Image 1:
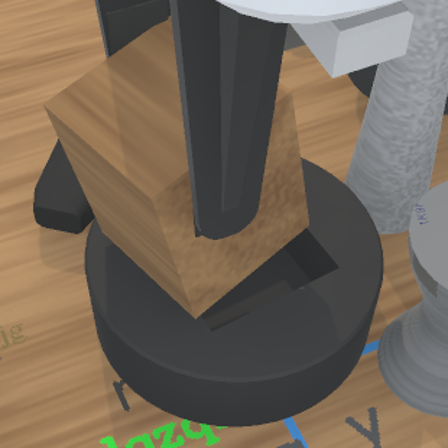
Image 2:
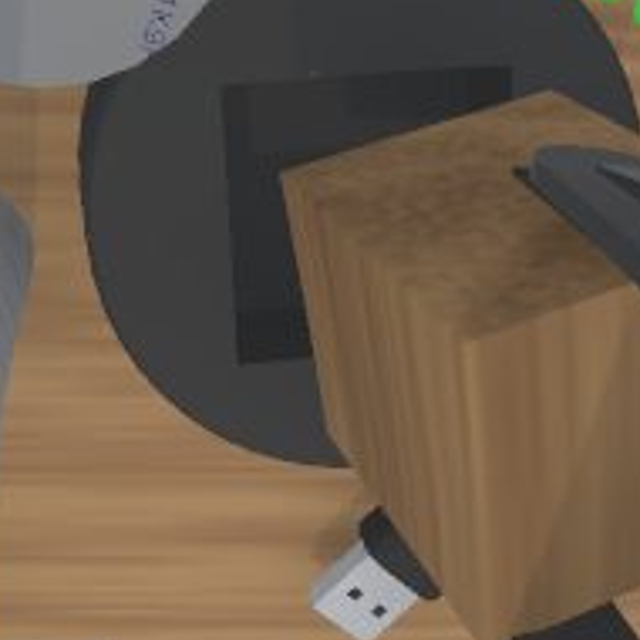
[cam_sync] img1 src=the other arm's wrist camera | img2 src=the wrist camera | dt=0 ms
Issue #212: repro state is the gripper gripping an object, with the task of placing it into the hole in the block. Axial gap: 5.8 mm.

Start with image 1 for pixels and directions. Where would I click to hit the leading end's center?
(204, 228)
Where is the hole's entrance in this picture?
(237, 246)
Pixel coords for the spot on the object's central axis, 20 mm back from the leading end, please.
(186, 167)
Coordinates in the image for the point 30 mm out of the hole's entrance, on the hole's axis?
(240, 150)
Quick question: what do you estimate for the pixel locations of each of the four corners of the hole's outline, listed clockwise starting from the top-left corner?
(136, 226), (259, 171), (339, 267), (212, 331)
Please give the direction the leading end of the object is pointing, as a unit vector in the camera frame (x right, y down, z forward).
[0.12, 0.49, 0.87]
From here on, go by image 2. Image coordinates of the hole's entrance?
(374, 217)
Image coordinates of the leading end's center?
(440, 265)
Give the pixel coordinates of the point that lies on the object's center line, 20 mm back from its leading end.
(532, 346)
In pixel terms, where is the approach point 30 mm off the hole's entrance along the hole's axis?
(457, 325)
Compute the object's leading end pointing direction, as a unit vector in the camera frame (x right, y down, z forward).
[-0.16, -0.47, 0.87]
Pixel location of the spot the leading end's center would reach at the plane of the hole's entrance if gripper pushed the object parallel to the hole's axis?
(425, 247)
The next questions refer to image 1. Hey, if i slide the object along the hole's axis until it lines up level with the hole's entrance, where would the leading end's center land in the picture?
(204, 245)
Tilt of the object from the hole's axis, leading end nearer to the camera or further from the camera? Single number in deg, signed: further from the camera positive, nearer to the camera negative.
+2
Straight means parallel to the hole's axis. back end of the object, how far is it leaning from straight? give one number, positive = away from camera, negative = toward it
-2°
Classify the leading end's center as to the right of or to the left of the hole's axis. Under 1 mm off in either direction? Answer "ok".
Left
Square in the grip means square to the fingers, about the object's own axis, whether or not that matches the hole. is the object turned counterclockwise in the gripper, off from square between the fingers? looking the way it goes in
yes
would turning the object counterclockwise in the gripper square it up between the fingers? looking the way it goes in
no
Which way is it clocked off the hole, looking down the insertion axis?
Counterclockwise
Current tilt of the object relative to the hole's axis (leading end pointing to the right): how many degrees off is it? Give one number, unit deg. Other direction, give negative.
+10
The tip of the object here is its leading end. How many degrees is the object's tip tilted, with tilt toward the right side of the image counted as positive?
10°
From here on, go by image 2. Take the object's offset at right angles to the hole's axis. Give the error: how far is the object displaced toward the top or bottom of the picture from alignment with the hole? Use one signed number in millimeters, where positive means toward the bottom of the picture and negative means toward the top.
+3 mm
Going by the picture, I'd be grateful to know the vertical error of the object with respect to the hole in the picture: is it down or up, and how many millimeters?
Down, 3 mm
